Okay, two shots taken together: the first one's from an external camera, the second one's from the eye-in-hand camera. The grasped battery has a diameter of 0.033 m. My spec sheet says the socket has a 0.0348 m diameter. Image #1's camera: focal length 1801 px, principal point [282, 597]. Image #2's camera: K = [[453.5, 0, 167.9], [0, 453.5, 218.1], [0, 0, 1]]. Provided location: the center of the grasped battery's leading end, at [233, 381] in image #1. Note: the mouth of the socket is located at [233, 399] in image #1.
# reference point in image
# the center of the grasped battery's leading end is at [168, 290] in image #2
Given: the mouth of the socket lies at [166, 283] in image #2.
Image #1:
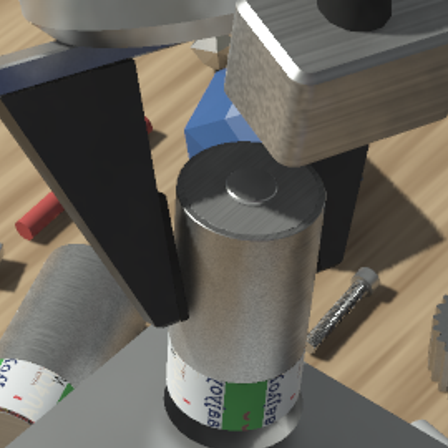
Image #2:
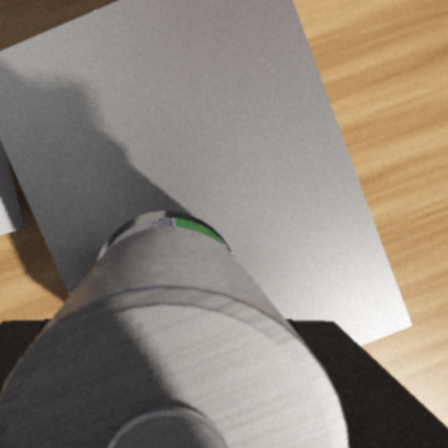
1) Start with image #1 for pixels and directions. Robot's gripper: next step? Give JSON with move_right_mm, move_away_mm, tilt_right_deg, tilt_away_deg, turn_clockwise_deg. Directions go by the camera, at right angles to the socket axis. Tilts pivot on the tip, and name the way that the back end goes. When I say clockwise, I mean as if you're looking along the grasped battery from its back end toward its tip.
{"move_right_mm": 0.4, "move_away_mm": 0.3, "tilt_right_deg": 0, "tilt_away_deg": 0, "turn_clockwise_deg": 0}
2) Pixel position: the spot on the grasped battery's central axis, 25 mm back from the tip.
[240, 308]
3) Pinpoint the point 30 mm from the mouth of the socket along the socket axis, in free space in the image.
[241, 312]
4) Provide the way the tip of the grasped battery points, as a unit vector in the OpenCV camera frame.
[-0.09, 0.60, 0.80]
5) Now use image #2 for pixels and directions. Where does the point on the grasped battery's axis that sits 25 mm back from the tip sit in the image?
[168, 328]
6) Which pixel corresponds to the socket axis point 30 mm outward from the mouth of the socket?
[165, 326]
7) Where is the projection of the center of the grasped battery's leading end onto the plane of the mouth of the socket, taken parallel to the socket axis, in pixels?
[168, 283]
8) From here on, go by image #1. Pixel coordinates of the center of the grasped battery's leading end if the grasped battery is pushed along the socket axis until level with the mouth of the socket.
[231, 400]
